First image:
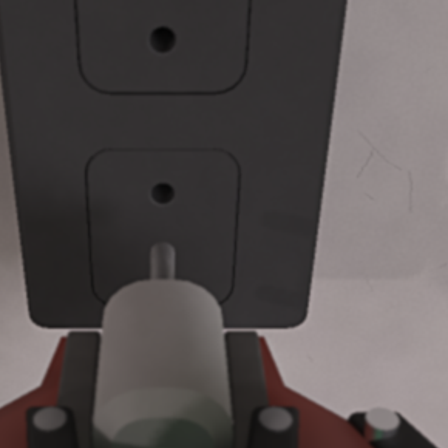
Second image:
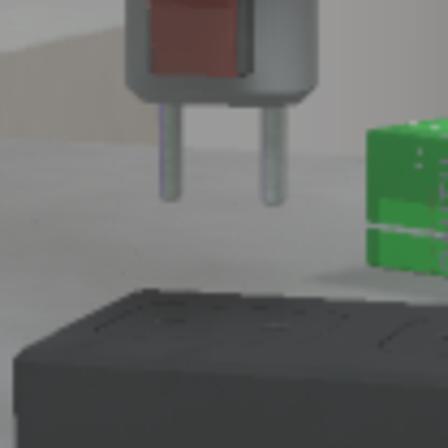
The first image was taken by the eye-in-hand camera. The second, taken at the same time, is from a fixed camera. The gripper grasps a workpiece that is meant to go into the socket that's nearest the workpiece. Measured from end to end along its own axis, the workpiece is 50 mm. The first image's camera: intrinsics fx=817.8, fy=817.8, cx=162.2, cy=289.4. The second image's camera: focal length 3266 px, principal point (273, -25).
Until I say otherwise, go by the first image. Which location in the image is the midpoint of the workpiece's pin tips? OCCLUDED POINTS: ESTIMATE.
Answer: (162, 291)

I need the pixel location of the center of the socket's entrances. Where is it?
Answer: (162, 233)

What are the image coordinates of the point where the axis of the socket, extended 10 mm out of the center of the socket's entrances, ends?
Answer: (162, 258)

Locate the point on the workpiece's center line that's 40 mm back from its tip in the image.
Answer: (162, 440)

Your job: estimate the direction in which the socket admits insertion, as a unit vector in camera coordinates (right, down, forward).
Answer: [0.00, -0.58, 0.82]

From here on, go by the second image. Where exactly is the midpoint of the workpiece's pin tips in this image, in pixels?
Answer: (221, 200)

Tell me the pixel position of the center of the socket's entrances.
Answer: (222, 323)

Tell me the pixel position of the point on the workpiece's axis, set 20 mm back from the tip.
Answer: (221, 88)

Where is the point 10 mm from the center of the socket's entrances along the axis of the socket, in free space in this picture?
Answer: (222, 268)

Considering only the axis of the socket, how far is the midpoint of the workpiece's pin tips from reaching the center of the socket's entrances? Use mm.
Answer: 22.1 mm

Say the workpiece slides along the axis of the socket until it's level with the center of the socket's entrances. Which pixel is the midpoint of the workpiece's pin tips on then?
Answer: (222, 323)

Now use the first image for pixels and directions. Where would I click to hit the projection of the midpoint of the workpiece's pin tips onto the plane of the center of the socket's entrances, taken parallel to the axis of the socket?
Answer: (162, 233)
